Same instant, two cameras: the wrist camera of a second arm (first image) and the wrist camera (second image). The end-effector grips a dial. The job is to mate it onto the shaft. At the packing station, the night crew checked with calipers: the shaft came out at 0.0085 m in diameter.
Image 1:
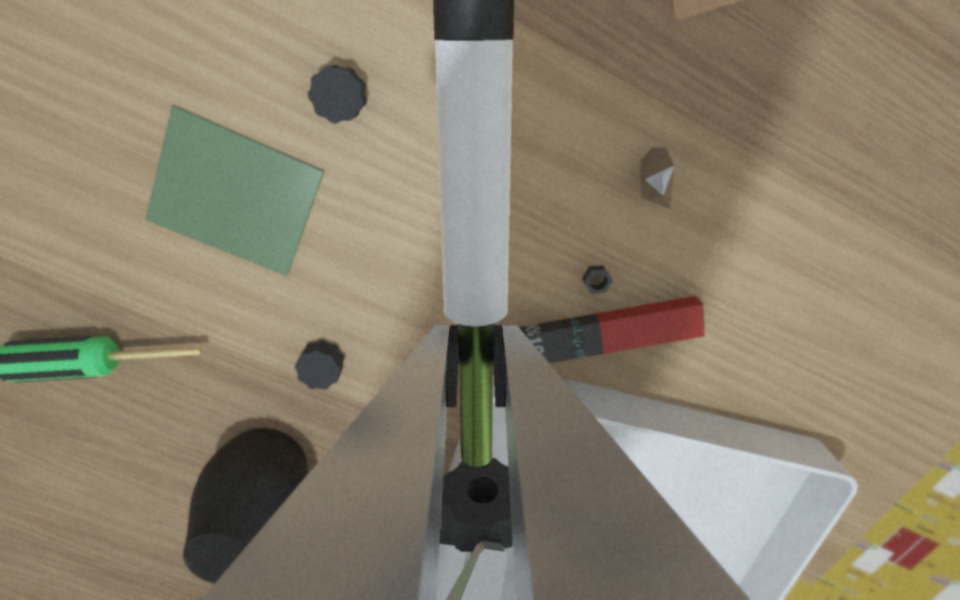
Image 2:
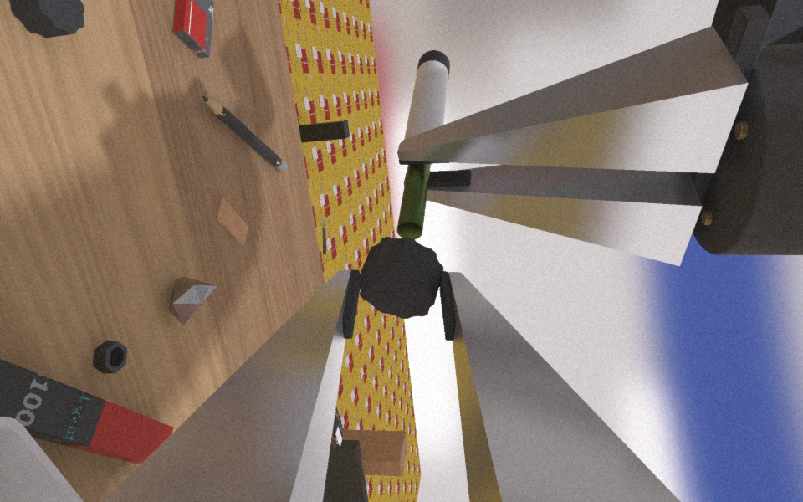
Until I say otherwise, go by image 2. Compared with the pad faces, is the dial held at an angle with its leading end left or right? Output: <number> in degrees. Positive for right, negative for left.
15
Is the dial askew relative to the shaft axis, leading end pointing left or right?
Right
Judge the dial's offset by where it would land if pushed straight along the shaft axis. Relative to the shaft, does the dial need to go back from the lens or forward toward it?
Forward toward the lens, 1.5 mm.
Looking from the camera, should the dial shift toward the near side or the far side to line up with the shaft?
Near side
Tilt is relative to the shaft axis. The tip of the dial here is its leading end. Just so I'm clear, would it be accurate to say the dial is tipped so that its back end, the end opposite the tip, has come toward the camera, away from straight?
No
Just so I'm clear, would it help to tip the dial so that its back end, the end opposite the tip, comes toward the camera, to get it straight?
Yes
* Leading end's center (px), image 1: [482, 489]
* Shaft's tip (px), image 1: [476, 455]
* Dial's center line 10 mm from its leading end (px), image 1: [482, 512]
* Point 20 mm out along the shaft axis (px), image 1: [477, 511]
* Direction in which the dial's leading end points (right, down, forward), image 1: [-0.01, -0.82, -0.57]
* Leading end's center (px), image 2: [406, 262]
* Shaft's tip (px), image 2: [409, 231]
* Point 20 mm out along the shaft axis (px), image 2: [402, 278]
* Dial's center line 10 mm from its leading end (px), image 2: [397, 287]
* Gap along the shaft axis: 12.0 mm
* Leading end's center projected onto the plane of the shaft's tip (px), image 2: [410, 234]
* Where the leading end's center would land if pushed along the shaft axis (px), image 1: [482, 455]
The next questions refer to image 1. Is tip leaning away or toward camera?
toward
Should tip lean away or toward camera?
away
